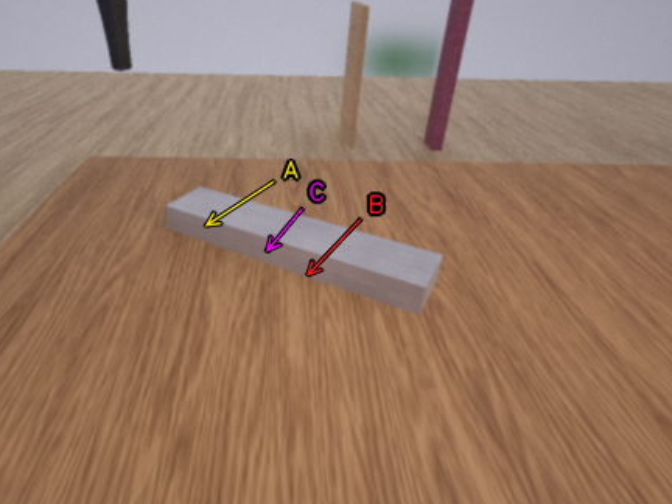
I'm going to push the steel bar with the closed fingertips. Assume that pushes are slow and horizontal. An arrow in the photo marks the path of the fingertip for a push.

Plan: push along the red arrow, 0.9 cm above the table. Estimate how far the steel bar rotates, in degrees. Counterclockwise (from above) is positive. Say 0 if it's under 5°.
-33
